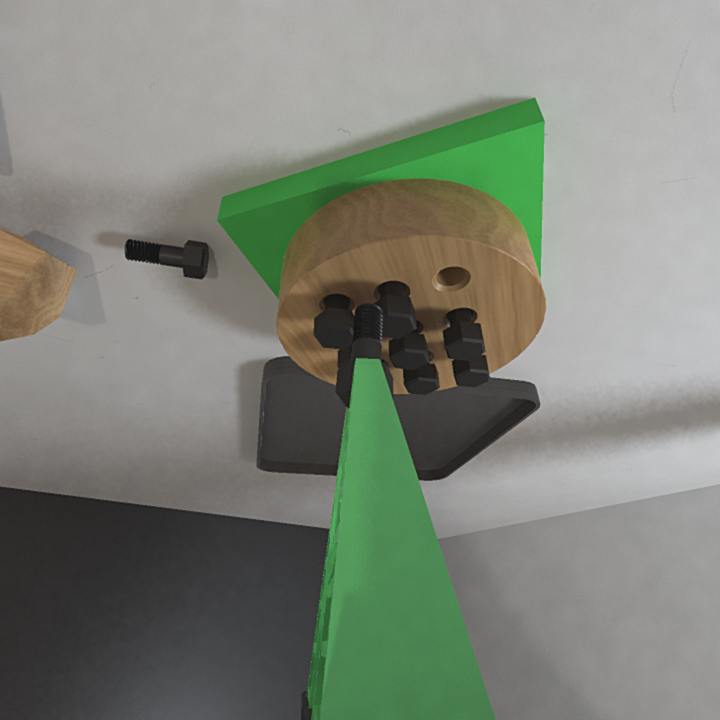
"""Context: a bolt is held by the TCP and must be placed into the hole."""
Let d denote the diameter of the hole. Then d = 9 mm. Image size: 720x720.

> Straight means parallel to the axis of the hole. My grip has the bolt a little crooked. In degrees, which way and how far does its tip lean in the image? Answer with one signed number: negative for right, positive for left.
-2.7°

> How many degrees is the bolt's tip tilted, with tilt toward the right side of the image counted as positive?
2.7°

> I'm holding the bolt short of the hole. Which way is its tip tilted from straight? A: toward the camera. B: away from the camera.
B

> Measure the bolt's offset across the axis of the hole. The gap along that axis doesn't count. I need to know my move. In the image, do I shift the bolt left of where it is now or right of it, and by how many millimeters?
Right of it, 24.6 mm

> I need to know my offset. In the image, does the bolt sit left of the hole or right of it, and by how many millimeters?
Left of it, 24.6 mm

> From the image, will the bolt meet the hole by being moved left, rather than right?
No

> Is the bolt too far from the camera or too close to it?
Too close to the camera, by 8.5 mm.

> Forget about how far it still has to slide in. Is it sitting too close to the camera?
Yes
